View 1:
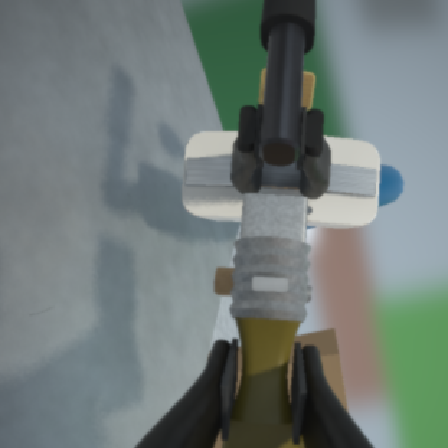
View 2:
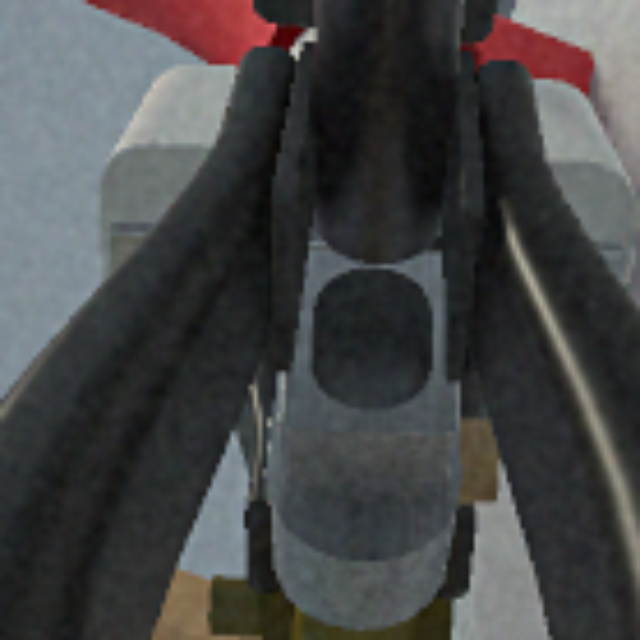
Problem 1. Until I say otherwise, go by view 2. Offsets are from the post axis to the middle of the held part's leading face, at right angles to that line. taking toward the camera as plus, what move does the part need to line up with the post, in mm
-4.8 mm
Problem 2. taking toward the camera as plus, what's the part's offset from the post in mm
+4.8 mm
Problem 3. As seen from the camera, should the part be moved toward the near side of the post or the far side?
far
